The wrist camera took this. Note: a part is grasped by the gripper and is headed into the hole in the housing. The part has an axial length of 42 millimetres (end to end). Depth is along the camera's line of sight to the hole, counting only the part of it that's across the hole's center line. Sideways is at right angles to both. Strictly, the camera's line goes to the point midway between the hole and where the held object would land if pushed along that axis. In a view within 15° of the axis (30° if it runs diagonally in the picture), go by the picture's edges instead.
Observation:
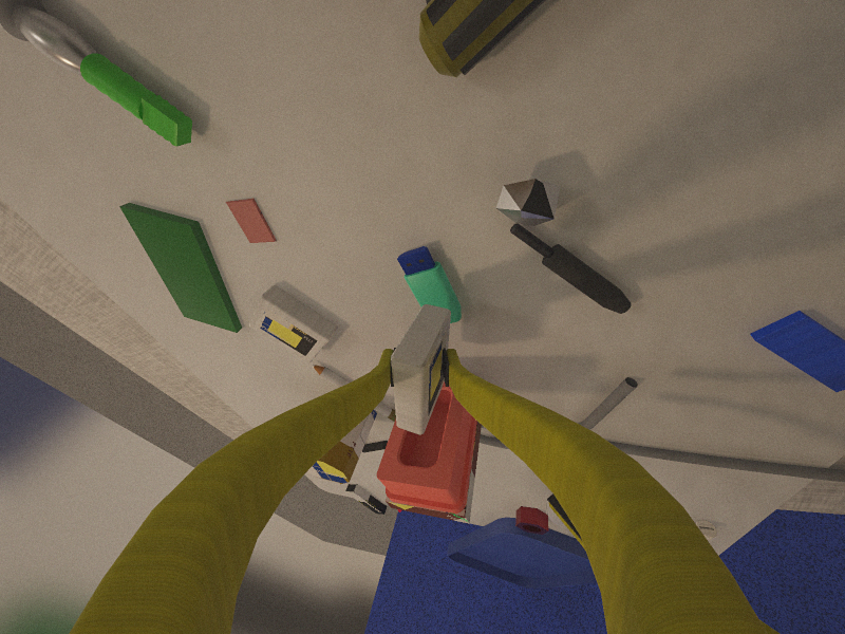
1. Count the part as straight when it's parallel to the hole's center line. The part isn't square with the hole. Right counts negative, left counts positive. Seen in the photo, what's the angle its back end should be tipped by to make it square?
16°
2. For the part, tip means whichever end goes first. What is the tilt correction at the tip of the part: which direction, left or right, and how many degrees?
Right, 16°
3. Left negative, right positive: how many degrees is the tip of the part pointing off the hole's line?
-16°
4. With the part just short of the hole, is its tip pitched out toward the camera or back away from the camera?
Back away from the camera
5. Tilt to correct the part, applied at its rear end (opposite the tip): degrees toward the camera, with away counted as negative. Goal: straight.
-8°
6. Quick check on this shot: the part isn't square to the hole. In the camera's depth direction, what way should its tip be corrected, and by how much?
Toward the camera, 8°
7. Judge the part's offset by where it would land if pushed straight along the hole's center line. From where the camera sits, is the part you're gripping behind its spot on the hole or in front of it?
Behind
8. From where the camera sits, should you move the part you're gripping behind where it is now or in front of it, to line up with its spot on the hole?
In front
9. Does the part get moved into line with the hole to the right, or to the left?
left
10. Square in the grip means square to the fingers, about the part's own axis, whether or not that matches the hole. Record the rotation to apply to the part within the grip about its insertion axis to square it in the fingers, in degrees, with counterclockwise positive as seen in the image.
+21°
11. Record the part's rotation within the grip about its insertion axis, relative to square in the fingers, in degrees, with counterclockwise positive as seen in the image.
-21°
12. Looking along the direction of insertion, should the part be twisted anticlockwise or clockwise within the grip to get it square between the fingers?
anticlockwise
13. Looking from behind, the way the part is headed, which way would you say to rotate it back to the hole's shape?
Counterclockwise.
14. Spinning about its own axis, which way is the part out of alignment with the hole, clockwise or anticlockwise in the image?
It's out clockwise.
